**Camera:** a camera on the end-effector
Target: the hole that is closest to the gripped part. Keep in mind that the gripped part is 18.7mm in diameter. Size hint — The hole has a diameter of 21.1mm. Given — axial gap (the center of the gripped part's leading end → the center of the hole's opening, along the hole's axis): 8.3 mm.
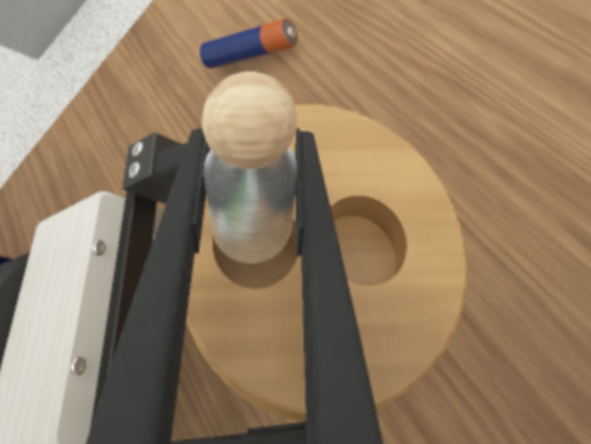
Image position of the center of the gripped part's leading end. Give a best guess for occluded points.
(251, 221)

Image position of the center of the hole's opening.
(256, 240)

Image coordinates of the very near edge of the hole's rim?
(256, 288)

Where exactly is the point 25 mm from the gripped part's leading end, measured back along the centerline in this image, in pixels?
(250, 167)

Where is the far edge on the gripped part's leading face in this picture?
(251, 185)

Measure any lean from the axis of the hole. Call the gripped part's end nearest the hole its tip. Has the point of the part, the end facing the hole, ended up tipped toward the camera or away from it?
Toward the camera

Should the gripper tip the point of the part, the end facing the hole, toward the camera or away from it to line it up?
Away from it

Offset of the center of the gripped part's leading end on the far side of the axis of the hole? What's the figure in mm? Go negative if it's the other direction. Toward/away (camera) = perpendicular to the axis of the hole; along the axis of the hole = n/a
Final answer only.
1.5

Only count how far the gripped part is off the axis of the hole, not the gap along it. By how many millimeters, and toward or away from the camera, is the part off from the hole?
1.5 mm away from the camera.

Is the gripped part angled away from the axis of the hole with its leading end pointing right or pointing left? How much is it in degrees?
0°
